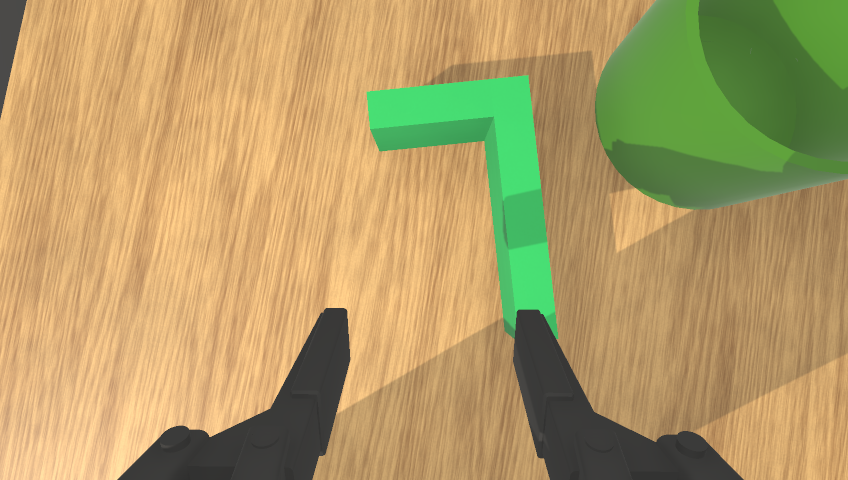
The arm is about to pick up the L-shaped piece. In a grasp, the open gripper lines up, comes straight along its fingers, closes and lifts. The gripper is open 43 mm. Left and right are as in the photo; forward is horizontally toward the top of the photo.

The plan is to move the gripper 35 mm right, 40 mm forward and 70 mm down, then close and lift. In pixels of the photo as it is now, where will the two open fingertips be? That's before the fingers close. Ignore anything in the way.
(464, 214) and (571, 214)

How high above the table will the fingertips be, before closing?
13 mm

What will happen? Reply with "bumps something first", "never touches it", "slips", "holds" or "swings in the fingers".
holds

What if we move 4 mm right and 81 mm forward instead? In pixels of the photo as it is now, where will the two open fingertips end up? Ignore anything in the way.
(367, 31) and (526, 31)

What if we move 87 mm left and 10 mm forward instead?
(23, 296) and (184, 297)

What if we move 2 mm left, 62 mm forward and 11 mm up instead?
(337, 84) and (511, 84)
